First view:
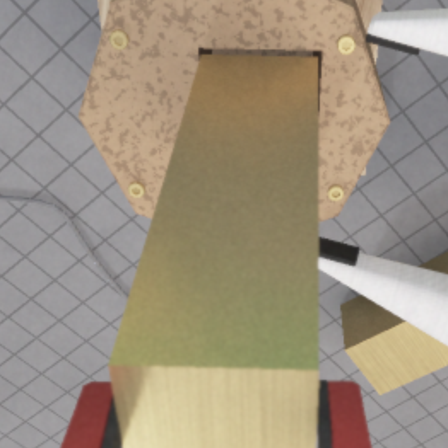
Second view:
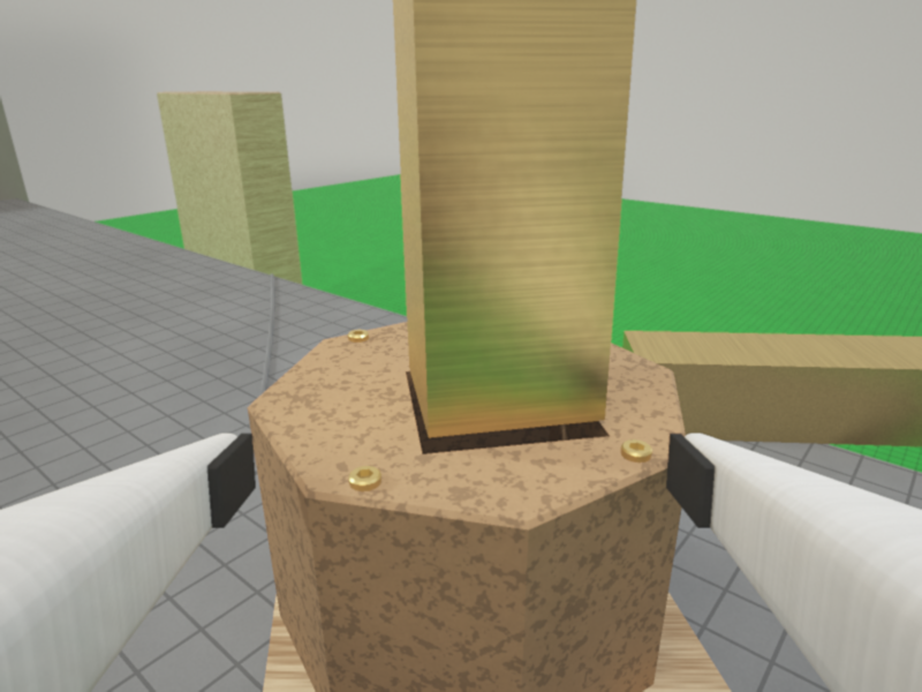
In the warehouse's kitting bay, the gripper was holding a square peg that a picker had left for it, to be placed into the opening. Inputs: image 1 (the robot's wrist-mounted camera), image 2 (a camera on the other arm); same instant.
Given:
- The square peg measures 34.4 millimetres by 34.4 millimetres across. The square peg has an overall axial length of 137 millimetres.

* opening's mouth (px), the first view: (260, 108)
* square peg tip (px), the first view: (260, 111)
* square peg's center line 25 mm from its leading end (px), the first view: (255, 148)
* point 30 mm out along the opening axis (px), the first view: (259, 153)
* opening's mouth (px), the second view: (497, 400)
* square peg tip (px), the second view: (497, 391)
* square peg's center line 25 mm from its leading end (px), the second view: (498, 277)
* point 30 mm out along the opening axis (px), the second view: (499, 265)
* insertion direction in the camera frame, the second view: [0.01, 0.92, 0.39]
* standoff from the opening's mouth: 2.3 mm
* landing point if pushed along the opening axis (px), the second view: (497, 400)
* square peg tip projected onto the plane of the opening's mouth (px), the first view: (260, 108)
